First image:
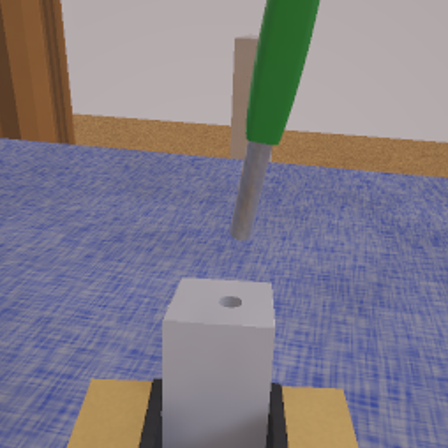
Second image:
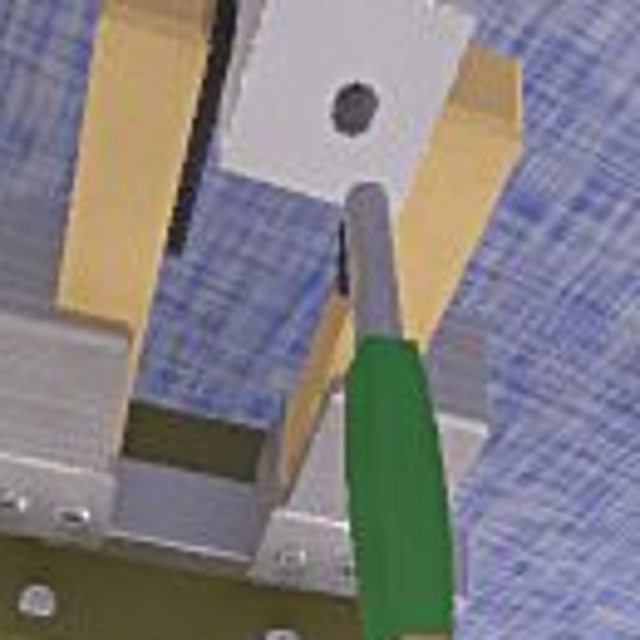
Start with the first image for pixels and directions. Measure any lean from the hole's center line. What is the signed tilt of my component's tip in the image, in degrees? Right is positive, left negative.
-8°
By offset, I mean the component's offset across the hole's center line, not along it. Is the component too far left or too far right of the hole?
right
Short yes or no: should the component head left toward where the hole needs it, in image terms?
Yes
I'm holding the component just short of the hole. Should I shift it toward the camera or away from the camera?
I should shift it away from the camera.
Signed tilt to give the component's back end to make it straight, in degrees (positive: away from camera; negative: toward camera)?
+17°
